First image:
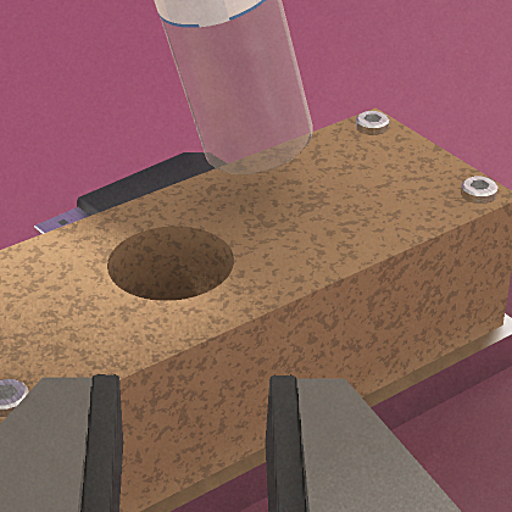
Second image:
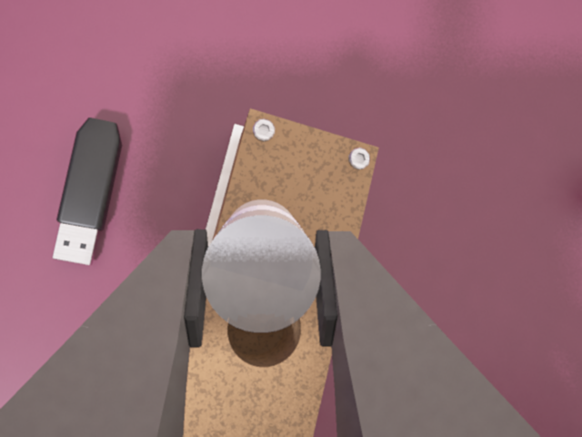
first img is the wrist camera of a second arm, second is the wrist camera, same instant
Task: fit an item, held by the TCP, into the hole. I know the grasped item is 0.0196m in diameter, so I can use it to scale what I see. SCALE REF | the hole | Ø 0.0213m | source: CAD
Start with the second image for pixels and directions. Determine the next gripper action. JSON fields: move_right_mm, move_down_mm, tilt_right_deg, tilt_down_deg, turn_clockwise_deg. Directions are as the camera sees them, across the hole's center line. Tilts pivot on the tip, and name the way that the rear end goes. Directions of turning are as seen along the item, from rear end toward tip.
{"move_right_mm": 2.3, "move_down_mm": 26.0, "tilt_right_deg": 7, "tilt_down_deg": -11, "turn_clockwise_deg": 0}
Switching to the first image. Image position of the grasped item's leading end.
(259, 144)
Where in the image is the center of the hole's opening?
(170, 261)
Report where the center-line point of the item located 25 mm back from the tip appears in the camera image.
(223, 17)
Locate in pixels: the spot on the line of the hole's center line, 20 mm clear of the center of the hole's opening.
(162, 158)
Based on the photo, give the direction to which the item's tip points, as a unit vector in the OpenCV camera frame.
[0.24, 0.70, 0.67]
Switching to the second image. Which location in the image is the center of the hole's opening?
(264, 329)
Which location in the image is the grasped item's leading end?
(261, 235)
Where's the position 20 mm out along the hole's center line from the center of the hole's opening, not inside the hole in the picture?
(275, 336)
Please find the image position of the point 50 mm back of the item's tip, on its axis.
(261, 266)
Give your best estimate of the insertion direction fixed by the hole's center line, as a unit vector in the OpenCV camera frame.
[-0.18, 0.11, 0.98]
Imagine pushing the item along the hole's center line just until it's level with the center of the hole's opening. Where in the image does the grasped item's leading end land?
(257, 238)
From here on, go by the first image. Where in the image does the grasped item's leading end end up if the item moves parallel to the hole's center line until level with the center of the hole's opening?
(260, 192)
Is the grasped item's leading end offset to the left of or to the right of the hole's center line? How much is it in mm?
right, 16.2 mm
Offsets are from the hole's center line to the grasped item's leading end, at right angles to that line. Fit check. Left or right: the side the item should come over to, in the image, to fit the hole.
Left
